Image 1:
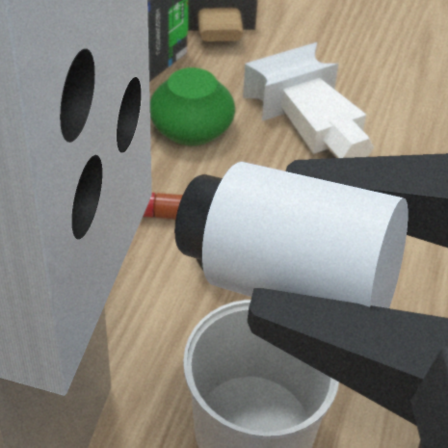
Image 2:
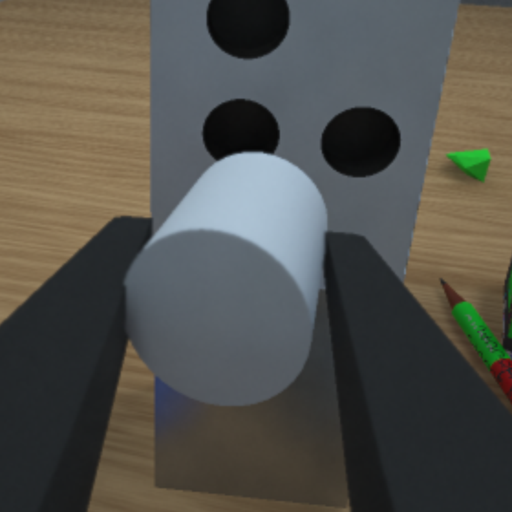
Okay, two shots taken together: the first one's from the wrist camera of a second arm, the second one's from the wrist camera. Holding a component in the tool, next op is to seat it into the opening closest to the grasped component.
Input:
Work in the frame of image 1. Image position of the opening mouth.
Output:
(87, 196)
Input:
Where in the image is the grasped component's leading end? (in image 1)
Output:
(192, 213)
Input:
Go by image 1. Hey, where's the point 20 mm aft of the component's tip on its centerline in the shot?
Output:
(282, 237)
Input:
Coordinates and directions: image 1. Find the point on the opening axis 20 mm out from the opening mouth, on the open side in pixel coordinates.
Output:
(180, 217)
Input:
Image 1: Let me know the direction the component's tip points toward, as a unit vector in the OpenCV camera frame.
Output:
[-0.87, -0.18, 0.46]
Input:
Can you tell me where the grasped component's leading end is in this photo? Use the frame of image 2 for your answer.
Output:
(264, 201)
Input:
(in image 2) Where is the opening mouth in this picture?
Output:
(240, 134)
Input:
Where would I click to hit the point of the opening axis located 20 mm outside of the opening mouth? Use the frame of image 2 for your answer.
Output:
(237, 177)
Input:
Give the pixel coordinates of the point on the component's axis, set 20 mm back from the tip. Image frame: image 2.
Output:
(244, 247)
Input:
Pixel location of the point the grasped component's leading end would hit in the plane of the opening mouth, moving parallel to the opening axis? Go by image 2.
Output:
(263, 153)
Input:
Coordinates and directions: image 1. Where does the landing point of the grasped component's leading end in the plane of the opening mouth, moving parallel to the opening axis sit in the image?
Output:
(98, 193)
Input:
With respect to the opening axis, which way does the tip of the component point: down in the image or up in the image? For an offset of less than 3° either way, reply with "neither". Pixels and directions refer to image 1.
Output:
neither
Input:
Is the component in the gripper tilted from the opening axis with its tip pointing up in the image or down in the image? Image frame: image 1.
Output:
up
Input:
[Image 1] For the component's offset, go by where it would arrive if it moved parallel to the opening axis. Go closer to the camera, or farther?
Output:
Closer.
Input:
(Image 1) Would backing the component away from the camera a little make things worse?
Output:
Yes
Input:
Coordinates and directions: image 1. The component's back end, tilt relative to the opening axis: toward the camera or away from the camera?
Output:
toward
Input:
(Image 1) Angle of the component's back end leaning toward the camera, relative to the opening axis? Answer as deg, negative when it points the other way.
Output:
13
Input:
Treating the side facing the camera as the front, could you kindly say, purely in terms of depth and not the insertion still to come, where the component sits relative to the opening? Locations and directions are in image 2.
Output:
Behind it
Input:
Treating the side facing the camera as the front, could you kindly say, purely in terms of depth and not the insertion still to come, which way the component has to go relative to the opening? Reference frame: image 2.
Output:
Toward the front
